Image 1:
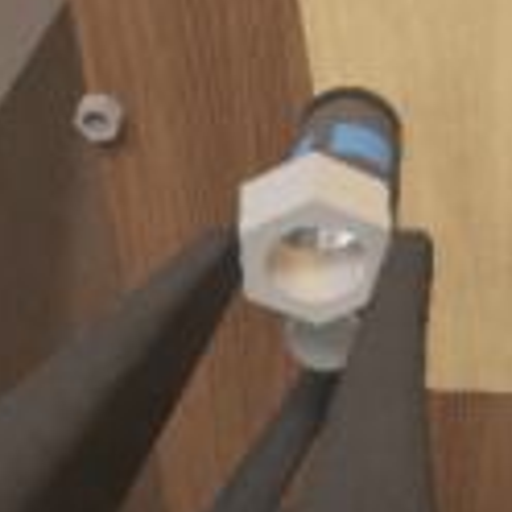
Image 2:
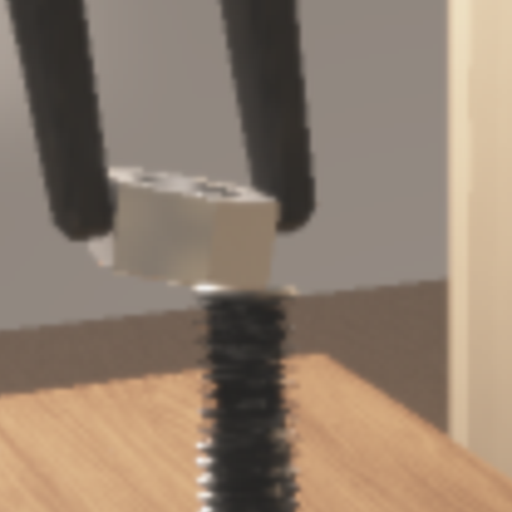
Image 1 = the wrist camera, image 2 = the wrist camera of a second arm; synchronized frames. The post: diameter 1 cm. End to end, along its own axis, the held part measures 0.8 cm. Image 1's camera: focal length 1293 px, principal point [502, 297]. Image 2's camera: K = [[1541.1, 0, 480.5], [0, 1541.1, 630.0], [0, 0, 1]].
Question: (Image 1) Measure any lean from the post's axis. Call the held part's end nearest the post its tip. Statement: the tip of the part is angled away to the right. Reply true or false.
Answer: false
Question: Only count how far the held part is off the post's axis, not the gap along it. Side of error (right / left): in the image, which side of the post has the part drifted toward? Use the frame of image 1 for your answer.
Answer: Left
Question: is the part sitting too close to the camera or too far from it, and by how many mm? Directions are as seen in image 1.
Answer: too close to the camera, 18 mm
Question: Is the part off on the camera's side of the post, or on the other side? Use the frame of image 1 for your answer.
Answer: the camera's side
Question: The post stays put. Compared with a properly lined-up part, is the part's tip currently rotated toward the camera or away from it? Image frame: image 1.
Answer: The tip is rotated 12° toward the camera.
